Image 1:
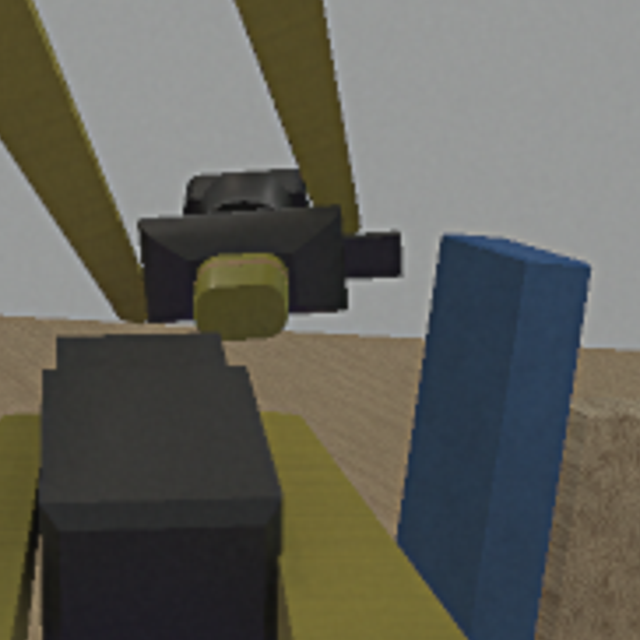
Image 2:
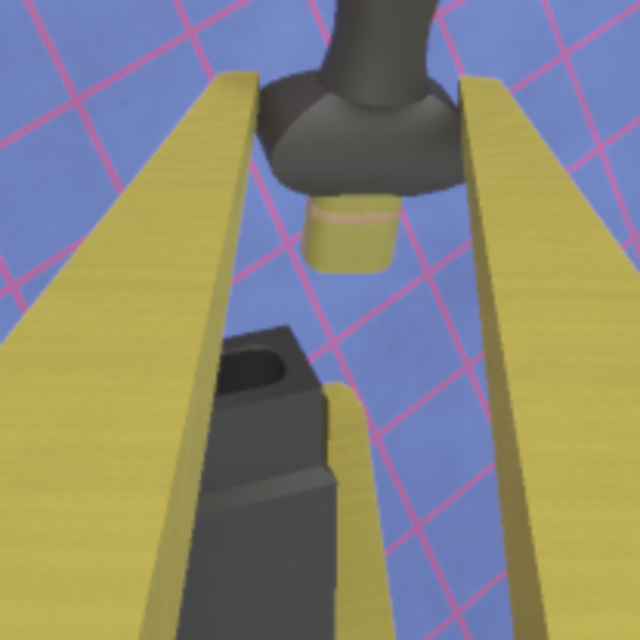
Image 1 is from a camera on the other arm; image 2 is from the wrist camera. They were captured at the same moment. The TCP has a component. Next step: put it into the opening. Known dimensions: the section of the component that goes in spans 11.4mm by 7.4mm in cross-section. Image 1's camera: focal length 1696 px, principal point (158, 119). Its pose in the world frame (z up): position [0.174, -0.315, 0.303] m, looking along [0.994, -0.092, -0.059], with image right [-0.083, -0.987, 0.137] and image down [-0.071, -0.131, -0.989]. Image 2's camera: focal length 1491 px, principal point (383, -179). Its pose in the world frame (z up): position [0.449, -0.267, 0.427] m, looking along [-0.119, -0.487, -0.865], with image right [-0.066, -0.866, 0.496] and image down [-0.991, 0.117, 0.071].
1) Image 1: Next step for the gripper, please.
Swing the component's rear end 7.3° left, pivoting on its tip. Roll it 5.6° counterclockwise, as seen from its rear end. Move the component 13.4 mm left and 0.9 mm to the far side. Then slide it straight in.
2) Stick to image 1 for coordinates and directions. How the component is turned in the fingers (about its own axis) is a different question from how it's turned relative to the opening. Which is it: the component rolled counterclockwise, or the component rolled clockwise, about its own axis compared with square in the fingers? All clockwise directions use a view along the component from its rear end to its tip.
counterclockwise
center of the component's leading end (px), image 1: (240, 313)
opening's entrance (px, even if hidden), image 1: (138, 393)
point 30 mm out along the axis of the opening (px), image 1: (127, 300)
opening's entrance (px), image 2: (237, 369)
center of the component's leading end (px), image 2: (345, 258)
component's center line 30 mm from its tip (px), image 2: (380, 34)
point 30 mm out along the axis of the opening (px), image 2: (236, 154)
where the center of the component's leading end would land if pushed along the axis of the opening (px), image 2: (344, 364)
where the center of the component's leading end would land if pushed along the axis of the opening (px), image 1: (255, 361)
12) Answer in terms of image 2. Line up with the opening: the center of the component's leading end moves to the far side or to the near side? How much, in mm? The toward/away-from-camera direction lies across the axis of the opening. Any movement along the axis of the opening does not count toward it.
near side, 0.7 mm
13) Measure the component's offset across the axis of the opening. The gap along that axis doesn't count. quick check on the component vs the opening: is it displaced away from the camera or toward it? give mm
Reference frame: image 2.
away from the camera, 0.7 mm
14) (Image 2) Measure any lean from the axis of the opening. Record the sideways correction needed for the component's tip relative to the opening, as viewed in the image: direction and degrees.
Right, 7.2°
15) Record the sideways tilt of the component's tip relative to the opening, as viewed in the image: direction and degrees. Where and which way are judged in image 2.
Left, 7.2°
